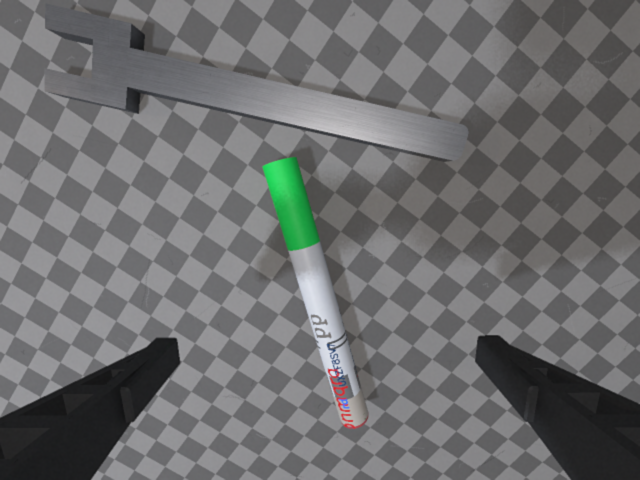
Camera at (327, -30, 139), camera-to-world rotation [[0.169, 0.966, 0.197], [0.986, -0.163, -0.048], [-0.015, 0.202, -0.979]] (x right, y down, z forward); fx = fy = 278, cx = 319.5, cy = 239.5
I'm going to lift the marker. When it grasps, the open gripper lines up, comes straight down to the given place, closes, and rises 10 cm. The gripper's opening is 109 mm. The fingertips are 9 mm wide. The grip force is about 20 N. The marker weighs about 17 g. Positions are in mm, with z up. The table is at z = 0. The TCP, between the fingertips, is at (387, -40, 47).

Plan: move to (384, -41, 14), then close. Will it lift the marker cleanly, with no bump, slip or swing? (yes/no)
no

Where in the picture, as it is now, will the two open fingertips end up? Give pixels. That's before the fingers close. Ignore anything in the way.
(209, 305) and (435, 303)

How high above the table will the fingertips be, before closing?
14 mm

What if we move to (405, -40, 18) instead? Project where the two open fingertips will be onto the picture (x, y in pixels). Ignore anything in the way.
(219, 349) and (446, 348)

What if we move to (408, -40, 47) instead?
(194, 398) and (478, 397)
